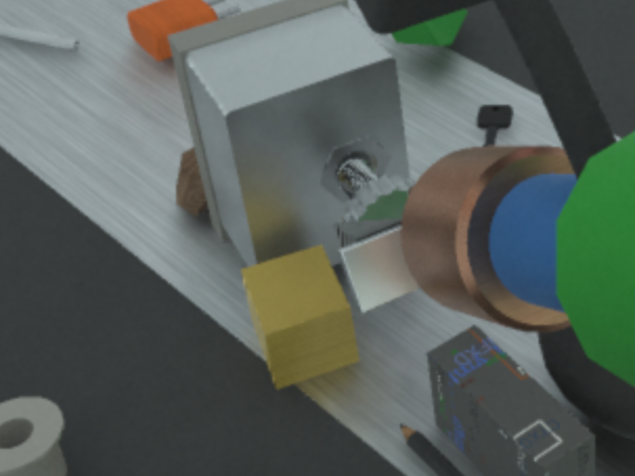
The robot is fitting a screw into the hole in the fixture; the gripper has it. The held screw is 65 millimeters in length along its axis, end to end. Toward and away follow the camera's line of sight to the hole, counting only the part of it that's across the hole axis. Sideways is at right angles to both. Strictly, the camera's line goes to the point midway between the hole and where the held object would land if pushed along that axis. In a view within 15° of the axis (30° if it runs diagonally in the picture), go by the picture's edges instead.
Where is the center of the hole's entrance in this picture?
(356, 169)
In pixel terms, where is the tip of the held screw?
(353, 174)
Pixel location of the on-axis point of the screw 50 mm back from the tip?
(387, 217)
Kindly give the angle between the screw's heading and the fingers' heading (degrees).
21 deg
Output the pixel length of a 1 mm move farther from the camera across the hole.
1.6
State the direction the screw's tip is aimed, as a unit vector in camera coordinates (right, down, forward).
[-0.45, -0.29, 0.84]
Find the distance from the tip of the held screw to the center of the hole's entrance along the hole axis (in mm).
5.5 mm
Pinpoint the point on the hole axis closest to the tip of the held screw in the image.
(360, 176)
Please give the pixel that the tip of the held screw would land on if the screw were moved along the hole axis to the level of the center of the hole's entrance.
(349, 167)
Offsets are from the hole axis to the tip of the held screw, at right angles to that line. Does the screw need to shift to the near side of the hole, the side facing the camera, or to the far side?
far
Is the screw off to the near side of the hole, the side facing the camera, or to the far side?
near
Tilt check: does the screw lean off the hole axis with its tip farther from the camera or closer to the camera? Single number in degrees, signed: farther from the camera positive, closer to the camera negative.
14
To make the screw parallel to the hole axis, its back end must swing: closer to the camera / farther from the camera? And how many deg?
Farther, 14 deg
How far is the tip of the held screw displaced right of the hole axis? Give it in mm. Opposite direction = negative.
-1.9
